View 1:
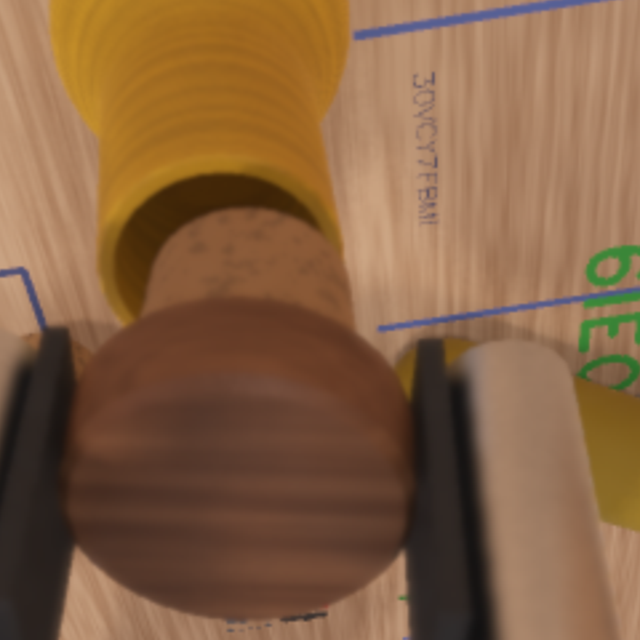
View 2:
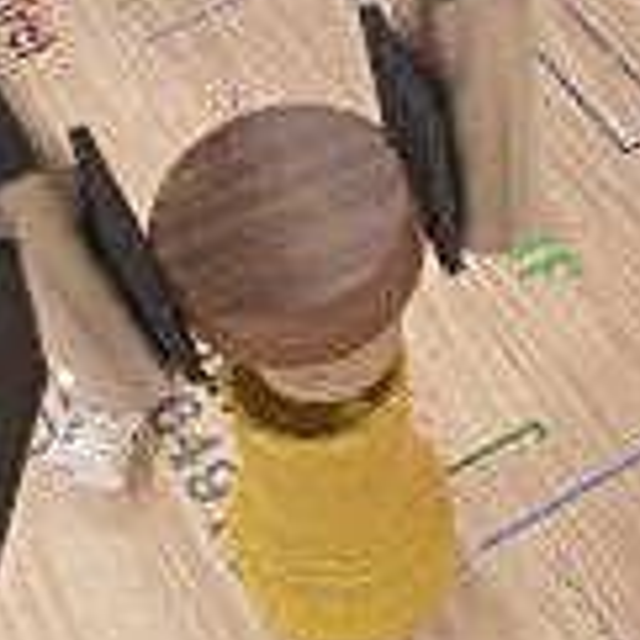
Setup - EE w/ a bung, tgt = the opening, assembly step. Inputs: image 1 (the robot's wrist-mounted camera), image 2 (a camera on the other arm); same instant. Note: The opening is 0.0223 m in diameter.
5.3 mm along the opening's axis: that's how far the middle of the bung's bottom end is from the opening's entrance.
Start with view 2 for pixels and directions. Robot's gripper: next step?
Swing the bung's tail end 6 degrees to the right, pivoting on its leading end. Shift the bung 2 mm to the left and 1 mm toward the viewer. Then guide it straight in.
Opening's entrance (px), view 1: [221, 269]
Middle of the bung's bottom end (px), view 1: [250, 296]
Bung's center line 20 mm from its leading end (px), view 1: [242, 435]
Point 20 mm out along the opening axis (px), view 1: [233, 399]
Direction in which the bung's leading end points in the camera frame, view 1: [0.01, -0.78, 0.63]
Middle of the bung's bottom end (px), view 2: [325, 333]
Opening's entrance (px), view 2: [311, 363]
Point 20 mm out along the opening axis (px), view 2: [296, 281]
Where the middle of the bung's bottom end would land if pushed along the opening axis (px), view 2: [328, 353]
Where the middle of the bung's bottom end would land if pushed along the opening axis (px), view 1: [247, 264]
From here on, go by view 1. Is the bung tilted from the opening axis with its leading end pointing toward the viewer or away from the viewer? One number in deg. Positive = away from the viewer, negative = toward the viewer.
0
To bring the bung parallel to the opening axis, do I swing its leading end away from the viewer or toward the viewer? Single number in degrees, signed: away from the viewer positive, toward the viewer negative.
0
